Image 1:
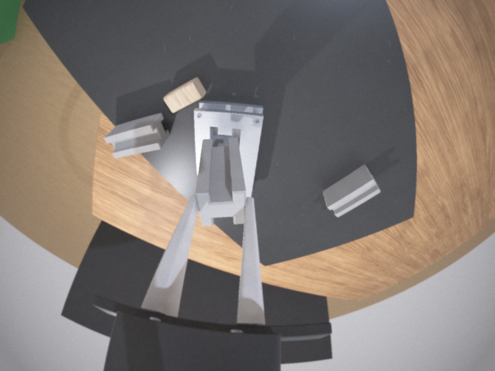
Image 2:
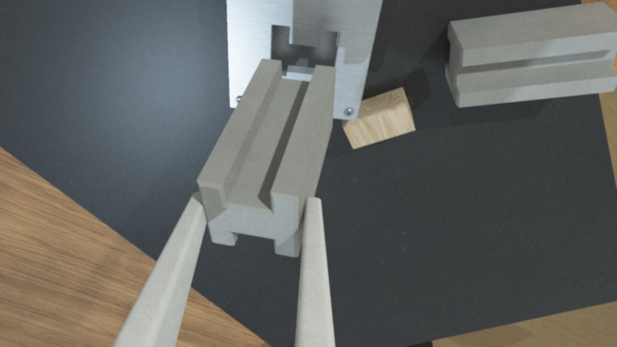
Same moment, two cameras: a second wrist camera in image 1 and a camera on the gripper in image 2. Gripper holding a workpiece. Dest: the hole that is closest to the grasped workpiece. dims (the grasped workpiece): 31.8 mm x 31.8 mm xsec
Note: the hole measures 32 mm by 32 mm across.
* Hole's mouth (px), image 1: [224, 141]
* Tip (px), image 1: [221, 152]
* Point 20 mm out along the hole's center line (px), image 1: [221, 151]
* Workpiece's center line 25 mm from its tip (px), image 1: [221, 167]
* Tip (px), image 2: [299, 92]
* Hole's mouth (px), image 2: [303, 59]
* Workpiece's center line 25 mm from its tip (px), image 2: [286, 127]
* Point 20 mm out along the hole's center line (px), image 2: [300, 81]
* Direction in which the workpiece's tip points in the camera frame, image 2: [0.20, -0.70, 0.69]
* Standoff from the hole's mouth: 26 mm
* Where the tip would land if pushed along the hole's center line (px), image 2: [302, 64]
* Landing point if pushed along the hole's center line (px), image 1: [224, 139]

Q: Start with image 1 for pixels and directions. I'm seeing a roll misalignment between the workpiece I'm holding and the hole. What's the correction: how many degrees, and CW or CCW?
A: 4° CW

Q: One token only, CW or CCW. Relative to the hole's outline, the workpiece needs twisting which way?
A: CW

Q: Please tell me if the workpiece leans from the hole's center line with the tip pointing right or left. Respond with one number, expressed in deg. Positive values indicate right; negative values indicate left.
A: -8

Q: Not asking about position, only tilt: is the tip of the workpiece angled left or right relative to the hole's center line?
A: Left

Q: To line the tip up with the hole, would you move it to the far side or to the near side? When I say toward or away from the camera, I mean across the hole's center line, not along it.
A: Far side

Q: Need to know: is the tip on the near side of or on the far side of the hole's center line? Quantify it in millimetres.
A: 3 mm to the near side

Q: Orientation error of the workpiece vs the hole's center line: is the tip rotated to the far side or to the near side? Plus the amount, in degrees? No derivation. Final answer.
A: 5 deg to the far side

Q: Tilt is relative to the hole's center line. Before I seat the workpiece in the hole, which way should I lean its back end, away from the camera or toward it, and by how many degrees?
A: Away from the camera, by 5 degrees.

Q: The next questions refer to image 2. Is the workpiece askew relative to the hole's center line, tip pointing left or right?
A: Right
